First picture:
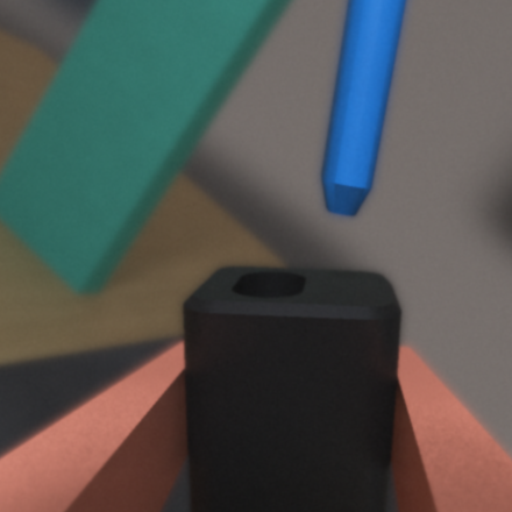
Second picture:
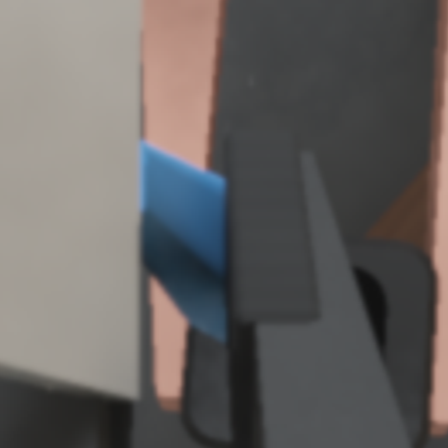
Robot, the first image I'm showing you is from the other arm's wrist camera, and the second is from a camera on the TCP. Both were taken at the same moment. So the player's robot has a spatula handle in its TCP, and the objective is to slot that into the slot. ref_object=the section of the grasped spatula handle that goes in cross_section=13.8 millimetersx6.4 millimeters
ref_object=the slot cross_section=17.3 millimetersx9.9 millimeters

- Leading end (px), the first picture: (340, 211)
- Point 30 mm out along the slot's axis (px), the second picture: (355, 314)
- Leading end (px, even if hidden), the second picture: (262, 297)
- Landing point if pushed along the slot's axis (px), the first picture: (336, 290)
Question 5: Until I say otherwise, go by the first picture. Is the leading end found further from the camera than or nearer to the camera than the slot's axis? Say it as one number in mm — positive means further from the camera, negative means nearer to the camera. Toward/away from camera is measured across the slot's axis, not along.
-3.3
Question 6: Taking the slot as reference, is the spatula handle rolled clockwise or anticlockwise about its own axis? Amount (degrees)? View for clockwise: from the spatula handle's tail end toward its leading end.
5° anticlockwise
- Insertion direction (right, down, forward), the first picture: [-0.04, 0.95, 0.30]
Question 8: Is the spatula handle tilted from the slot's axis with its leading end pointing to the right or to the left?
Left
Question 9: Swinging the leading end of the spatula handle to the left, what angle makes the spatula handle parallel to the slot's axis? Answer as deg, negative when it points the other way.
-7
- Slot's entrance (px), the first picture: (270, 283)
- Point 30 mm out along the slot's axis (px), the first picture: (272, 57)
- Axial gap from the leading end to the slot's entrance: 10.9 mm
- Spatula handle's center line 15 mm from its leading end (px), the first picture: (360, 94)
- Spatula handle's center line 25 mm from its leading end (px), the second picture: (227, 267)
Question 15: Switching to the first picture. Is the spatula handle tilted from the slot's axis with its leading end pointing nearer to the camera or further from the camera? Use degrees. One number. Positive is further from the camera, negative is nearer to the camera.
1
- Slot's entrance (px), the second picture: (343, 338)
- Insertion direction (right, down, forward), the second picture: [0.06, 0.23, 0.97]
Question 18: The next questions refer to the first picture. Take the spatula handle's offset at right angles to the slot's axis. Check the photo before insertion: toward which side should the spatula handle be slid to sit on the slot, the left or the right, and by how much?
The left, 9.4 mm
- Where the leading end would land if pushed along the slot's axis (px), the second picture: (263, 307)
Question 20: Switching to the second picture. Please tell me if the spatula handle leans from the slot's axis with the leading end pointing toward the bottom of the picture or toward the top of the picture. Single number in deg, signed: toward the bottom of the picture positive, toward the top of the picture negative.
1
